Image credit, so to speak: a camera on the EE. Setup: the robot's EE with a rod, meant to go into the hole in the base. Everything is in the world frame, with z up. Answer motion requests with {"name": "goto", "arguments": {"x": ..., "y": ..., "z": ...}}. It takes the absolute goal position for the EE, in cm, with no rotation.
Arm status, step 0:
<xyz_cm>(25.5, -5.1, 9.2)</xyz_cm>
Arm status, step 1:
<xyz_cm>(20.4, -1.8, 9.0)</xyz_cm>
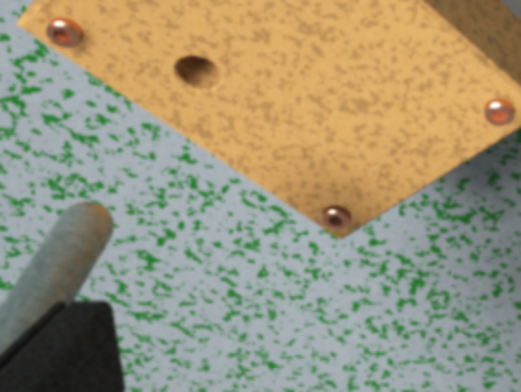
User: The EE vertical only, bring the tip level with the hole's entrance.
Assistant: {"name": "goto", "arguments": {"x": 20.4, "y": -1.8, "z": 5.9}}
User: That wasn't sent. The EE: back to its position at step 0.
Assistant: {"name": "goto", "arguments": {"x": 25.5, "y": -5.1, "z": 9.2}}
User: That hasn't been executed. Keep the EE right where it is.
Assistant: {"name": "goto", "arguments": {"x": 20.4, "y": -1.8, "z": 9.0}}
